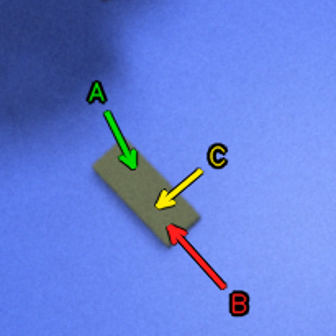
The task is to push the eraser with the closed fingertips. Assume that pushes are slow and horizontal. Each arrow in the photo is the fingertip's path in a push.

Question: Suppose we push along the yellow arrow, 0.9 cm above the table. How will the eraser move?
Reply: It slides, and turns clockwise by about 30° (seen from above).
